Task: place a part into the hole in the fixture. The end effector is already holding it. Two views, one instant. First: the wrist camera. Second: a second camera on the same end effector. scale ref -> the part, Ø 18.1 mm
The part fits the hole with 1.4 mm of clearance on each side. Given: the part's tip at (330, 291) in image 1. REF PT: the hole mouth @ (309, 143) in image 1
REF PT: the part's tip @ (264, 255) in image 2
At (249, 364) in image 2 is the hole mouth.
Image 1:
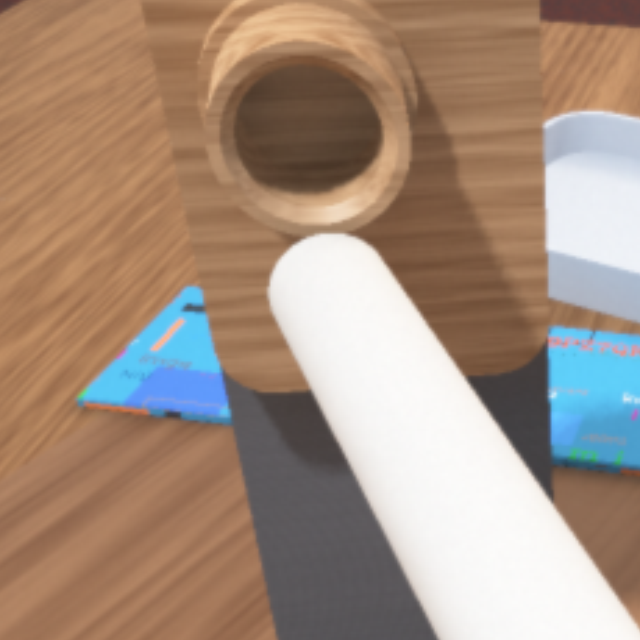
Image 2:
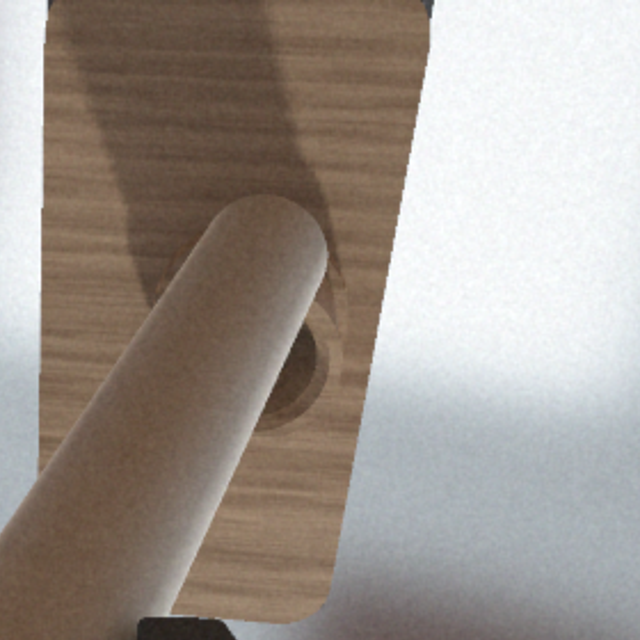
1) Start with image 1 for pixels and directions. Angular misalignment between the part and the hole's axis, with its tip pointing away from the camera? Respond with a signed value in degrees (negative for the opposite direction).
3
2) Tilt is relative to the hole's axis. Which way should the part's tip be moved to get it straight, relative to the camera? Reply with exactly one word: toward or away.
toward
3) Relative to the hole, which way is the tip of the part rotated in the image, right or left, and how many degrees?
Left, 13 degrees
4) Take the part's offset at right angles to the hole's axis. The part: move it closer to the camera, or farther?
Closer
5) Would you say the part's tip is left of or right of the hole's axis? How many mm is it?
2.2 mm right
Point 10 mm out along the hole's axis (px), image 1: (310, 171)
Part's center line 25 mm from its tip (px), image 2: (222, 329)
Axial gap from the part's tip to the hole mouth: 5.6 mm
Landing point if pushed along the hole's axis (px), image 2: (264, 241)
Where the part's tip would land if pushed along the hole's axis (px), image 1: (329, 274)
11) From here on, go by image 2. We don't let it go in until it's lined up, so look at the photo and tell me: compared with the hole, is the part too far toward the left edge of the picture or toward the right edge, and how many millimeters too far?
Toward the right edge, 2.6 mm
